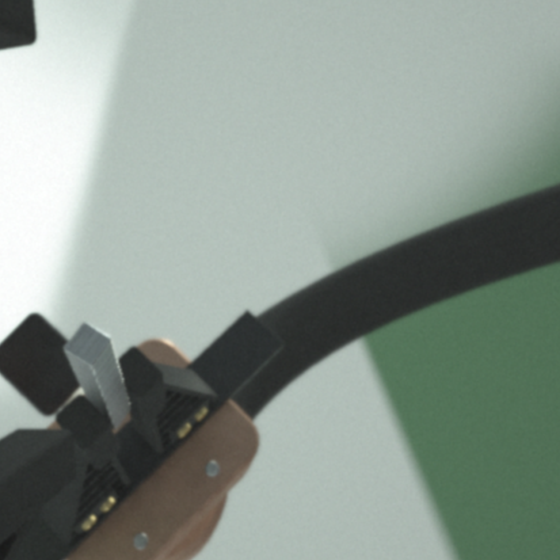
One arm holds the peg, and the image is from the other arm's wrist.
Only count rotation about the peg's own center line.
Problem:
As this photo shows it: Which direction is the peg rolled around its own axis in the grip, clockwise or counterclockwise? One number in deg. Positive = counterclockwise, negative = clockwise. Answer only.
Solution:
+13

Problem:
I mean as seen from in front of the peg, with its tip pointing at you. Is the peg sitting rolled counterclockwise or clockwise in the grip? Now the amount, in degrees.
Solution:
counterclockwise, 13 deg

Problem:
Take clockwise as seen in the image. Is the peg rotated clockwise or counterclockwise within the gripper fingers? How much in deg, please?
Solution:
counterclockwise, 13 deg

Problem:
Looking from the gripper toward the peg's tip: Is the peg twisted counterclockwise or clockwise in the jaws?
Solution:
clockwise
